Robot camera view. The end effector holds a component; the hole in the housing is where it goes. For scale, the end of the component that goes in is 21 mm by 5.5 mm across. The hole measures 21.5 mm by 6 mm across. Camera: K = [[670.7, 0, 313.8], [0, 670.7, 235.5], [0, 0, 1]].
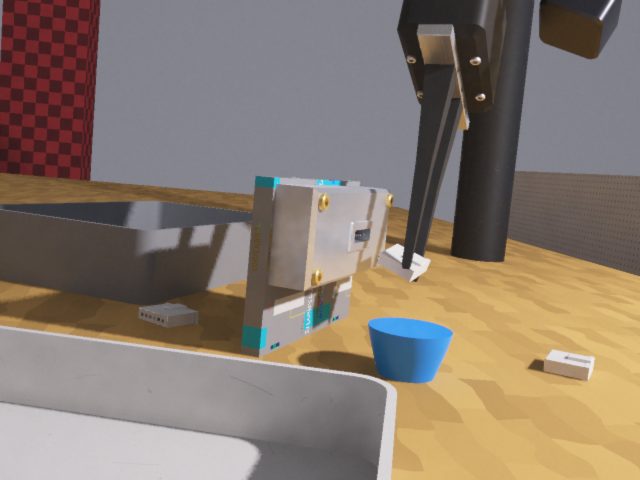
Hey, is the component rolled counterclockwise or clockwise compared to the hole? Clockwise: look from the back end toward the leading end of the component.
Counterclockwise
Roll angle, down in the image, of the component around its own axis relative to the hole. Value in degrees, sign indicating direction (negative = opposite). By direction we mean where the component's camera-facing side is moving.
9.0
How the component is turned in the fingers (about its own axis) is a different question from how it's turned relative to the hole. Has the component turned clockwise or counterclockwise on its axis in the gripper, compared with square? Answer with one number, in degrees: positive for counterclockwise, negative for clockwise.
31.8
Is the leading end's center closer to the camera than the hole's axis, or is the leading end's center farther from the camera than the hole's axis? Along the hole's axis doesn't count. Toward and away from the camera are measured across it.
Farther
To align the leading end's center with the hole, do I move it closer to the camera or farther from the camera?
Closer
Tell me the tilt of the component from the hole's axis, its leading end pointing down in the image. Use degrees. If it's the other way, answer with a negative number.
-19.8
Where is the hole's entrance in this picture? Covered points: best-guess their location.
[362, 235]
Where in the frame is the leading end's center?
[386, 252]
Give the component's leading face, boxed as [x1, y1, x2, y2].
[376, 243, 397, 262]
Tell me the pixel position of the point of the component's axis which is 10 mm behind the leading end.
[404, 262]
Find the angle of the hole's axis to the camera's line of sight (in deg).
70.8
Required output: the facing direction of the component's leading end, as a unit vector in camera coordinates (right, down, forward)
[-0.82, -0.45, 0.36]
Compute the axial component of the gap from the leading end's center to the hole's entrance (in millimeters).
9.2
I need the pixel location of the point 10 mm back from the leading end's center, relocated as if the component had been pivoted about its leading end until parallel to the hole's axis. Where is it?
[406, 255]
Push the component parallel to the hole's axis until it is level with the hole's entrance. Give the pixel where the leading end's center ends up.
[368, 250]
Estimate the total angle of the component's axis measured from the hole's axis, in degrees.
19.8
